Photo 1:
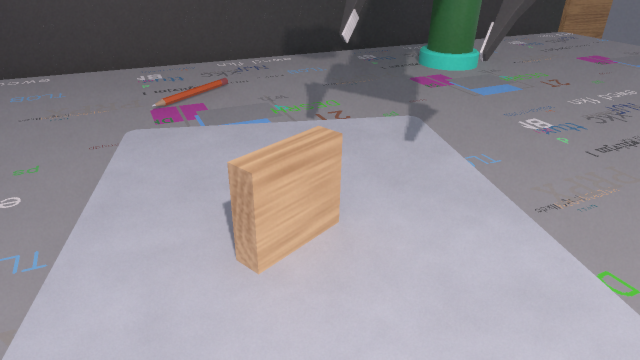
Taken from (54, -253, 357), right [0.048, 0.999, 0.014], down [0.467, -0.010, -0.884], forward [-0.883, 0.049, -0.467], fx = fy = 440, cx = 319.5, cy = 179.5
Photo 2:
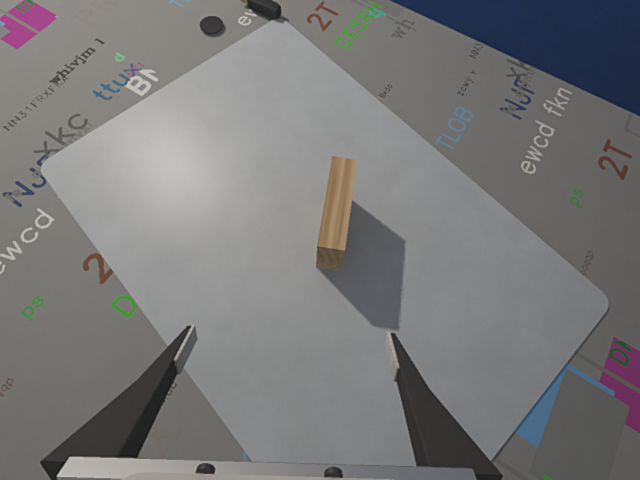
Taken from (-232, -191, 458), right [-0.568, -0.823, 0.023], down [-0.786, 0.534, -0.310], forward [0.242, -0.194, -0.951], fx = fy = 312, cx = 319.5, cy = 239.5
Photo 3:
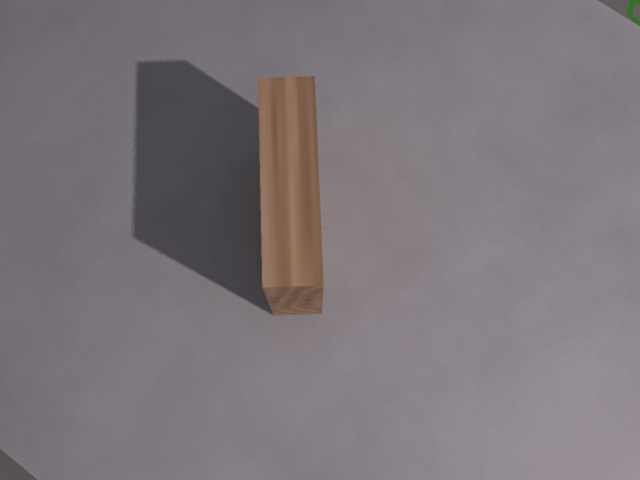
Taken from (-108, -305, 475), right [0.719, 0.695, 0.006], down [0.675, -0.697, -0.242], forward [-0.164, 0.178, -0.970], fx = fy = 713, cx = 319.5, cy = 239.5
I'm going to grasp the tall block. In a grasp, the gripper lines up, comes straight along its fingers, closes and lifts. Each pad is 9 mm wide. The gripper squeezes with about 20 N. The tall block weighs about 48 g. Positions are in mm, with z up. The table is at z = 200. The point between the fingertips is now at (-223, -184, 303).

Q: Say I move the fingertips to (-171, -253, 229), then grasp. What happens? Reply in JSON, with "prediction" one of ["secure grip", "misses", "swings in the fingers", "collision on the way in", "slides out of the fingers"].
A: {"prediction": "secure grip"}

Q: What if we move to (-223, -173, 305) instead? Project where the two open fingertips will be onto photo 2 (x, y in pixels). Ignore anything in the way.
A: (172, 346) and (367, 353)

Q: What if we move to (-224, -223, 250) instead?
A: (278, 300) and (414, 305)

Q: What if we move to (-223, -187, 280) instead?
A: (215, 330) and (379, 336)

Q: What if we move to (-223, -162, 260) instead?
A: (188, 355) and (340, 361)
